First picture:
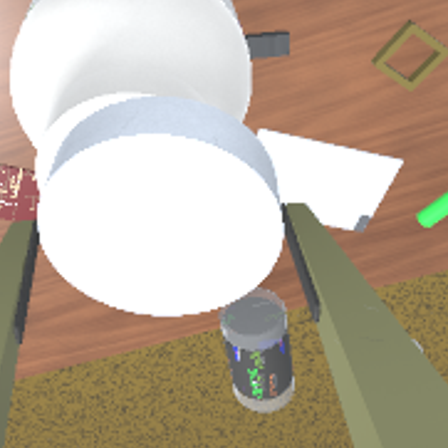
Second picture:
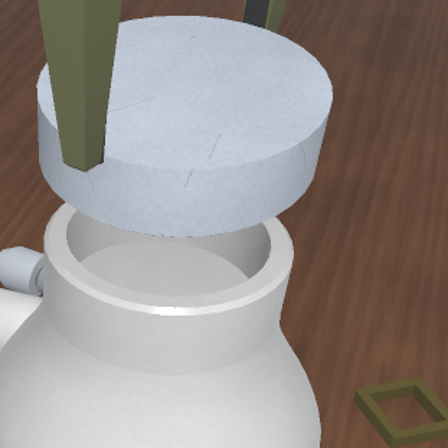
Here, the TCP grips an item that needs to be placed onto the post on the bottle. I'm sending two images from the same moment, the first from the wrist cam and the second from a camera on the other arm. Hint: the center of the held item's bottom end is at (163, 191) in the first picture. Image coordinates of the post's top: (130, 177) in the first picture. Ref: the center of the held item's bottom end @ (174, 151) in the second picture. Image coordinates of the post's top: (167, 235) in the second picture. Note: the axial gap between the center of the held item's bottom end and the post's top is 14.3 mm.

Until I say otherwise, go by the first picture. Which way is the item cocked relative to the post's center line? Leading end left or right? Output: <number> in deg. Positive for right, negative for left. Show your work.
Leading end at (163, 191)
10 mm back along its center line: (160, 218)
If it were straight, that would be at (164, 216)
The difference has a component of 4.1 px left
At about 4.14 px/mm, that's 4.1 / 4.14 = 1.0 mm
Its tail end leans asin(1.0 / 10) = 6° that way, so its leading end points right
Answer: +6
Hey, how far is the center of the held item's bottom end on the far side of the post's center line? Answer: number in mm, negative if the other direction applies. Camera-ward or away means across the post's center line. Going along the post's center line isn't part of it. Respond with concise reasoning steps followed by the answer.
The first picture: leading end at (163, 191), post at (130, 177)
The second picture: leading end at (174, 151), post at (167, 235)
Let g be the gap along the axis, d the offset away from the first picture's camera, and s the offset to the right in the first picture
s ≈ 8.8 mm
In the first picture it looks 3.5 mm out along the axis: 0.6 g + 0.8 d - 0.03 s = 3.5
In the second picture it looks 17.8 mm out along the axis: 0.84 g - 0.28 d + 0.47 s = 17.8
Solving: g = 14.3 mm, d = -6.0 mm
Answer: -6.0
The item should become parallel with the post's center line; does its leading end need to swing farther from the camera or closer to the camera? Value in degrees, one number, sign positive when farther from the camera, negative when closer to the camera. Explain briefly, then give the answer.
If it were straight, the item would be seen about 38° from end-on
It's seen about 41° from end-on
Its tail end leans 41 - 38 = 3° farther from the camera, so its leading end points closer to the camera
Answer: +3
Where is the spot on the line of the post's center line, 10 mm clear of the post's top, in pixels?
(129, 199)
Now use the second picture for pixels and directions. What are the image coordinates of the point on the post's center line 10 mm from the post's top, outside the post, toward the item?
(171, 194)
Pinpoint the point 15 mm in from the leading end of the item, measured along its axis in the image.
(180, 87)
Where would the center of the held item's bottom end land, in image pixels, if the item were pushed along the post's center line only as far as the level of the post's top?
(167, 209)
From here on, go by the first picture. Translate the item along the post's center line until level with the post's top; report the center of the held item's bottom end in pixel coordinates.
(161, 158)
